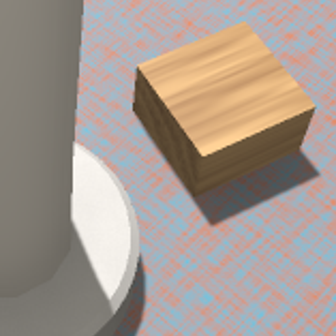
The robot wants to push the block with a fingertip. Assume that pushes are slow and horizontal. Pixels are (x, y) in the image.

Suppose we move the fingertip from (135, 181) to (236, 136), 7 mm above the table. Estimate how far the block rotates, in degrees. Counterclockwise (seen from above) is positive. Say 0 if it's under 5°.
36
